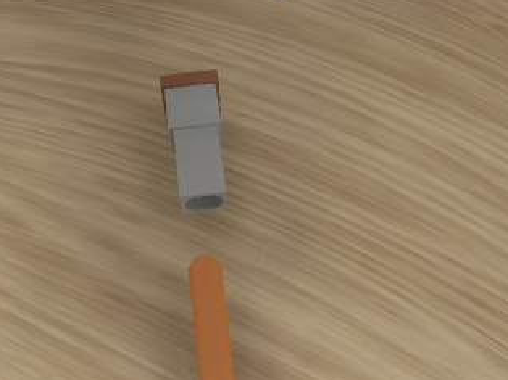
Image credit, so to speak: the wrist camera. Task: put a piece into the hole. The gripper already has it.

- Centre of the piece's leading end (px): [203, 257]
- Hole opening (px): [204, 203]
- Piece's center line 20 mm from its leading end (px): [208, 307]
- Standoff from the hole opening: 26 mm

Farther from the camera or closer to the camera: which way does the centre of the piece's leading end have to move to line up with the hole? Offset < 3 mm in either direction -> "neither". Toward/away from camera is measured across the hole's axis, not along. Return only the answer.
neither

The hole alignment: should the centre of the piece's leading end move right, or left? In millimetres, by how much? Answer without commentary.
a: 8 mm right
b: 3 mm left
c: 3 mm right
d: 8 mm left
c

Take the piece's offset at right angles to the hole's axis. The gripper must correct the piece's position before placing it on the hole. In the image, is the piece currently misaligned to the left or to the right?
To the left

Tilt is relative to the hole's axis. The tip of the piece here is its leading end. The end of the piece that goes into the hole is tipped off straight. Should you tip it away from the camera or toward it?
away
